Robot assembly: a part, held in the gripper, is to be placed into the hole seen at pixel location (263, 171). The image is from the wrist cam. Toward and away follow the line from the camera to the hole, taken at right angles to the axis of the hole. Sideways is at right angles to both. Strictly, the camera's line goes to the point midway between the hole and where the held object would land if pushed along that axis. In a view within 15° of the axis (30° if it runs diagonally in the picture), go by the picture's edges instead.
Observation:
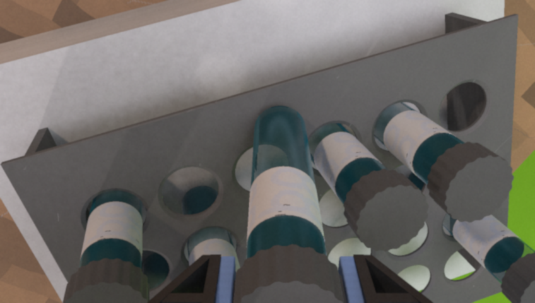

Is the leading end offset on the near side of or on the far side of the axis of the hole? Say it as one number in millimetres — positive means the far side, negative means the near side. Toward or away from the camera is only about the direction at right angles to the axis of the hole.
-10.8
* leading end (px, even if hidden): (279, 127)
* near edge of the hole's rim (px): (250, 150)
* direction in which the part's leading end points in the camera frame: [0.00, -0.48, 0.88]
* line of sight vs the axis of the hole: 31°
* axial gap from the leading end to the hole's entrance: 1.7 mm
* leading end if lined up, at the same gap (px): (264, 174)
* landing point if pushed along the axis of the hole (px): (278, 125)
